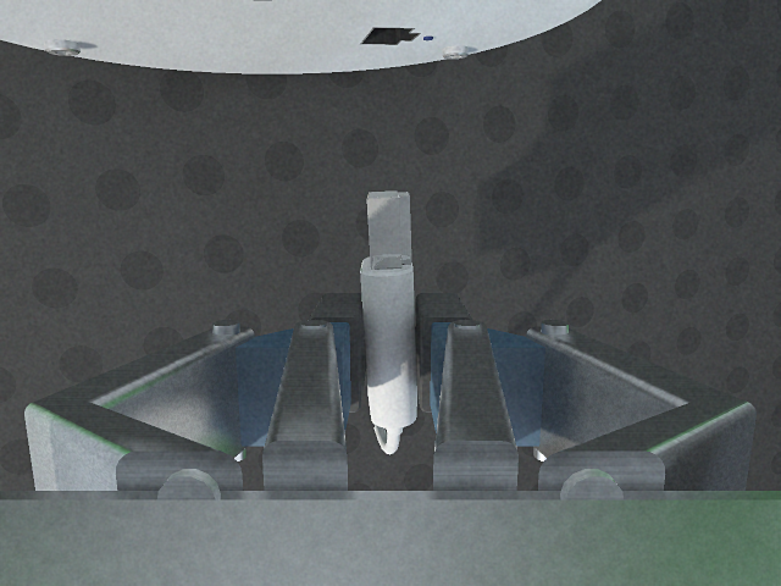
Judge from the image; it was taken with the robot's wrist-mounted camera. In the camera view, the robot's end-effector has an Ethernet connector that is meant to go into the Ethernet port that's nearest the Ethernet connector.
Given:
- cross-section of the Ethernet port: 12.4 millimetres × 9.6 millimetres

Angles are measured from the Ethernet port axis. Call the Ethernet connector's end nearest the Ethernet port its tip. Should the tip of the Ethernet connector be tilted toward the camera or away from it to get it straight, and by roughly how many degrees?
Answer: Away from the camera, 4°

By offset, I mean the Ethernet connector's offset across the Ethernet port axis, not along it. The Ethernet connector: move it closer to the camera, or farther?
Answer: Closer

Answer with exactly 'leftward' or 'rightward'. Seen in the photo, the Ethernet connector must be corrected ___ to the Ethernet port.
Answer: rightward
